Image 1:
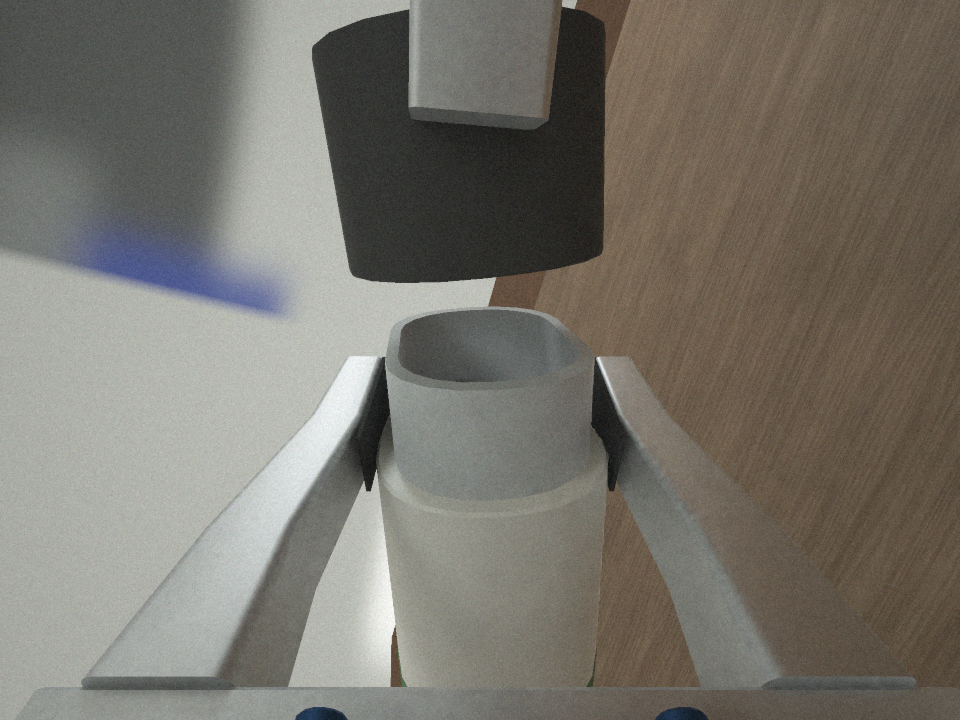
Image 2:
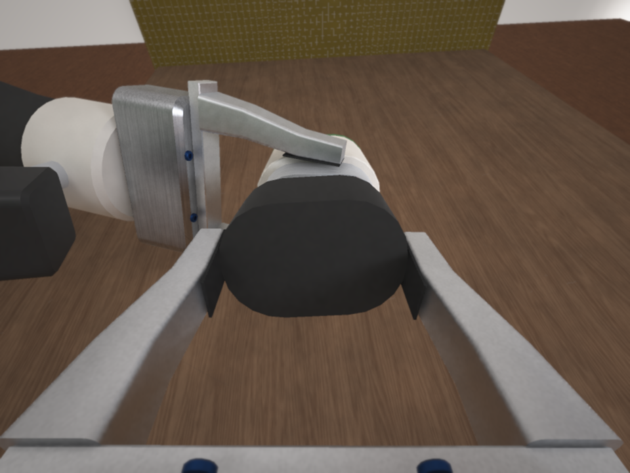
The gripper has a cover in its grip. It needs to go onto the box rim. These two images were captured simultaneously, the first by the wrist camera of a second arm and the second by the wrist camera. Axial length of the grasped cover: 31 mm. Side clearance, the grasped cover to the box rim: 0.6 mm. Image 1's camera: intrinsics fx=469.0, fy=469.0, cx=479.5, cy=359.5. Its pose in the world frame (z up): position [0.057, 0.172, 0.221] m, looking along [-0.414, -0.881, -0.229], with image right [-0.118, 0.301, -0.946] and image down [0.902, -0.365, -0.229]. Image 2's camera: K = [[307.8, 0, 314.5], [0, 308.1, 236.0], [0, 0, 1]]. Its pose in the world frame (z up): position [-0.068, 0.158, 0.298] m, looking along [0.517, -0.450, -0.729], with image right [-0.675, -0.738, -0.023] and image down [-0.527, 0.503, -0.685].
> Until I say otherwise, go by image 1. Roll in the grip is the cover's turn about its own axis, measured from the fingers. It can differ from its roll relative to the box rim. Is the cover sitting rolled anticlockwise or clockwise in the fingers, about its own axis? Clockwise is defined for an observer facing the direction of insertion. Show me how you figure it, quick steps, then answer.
Across its leading end, its midline runs from [354, 262] to [571, 239]
Square in the fingers, that would run from [355, 261] to [574, 240]
So it's rolled about 5° anticlockwise
Final answer: Anticlockwise

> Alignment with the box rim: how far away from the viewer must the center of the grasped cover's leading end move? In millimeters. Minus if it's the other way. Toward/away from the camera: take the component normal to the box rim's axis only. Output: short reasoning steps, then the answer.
Image 1: leading end at [466, 250], box rim at [481, 337]
Image 2: leading end at [314, 227], box rim at [319, 214]
Let g be the gap along the axis, d the offset away from image 1's camera, and s the offset to the right in image 1
s ≈ -2.4 mm
In image 1 it looks 16.9 mm out along the axis: 0.96 g + 0.29 d = 16.9
In image 2 it looks -2.4 mm across the axis (right is positive): 0.99 d - 0.16 s = -2.4
Solving: g = 18.5 mm, d = -2.8 mm
Final answer: 2.8

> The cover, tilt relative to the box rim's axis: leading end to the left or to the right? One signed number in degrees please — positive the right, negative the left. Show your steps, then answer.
Leading end at [466, 250]
20 mm back along its center line: [456, 138]
If it were straight, that would be at [462, 138]
The difference has a component of 5.6 px to the left
At about 5.54 px/mm, that's 5.6 / 5.54 = 1.0 mm
Its tail end leans asin(1.0 / 20) = 3° that way, so its leading end points to the right
Final answer: 3

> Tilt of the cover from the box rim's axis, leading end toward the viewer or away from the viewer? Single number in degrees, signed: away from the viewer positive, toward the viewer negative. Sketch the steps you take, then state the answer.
If it were straight, the cover would be seen about 84° from end-on
It's seen about 83° from end-on
Its tail end leans 84 - 83 = 1° toward the viewer, so its leading end points away from the viewer
Final answer: 1

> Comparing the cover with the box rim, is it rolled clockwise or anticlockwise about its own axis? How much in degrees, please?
Anticlockwise, 3°

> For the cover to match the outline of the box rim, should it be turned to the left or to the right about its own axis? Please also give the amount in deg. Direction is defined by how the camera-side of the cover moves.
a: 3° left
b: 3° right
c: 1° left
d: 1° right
a
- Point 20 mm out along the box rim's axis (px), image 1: [478, 241]
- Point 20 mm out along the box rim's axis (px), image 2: [320, 234]
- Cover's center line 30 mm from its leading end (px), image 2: [313, 263]
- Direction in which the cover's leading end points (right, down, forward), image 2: [0.00, -0.42, 0.91]
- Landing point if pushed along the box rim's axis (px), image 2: [313, 209]
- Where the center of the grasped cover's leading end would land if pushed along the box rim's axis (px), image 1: [470, 341]
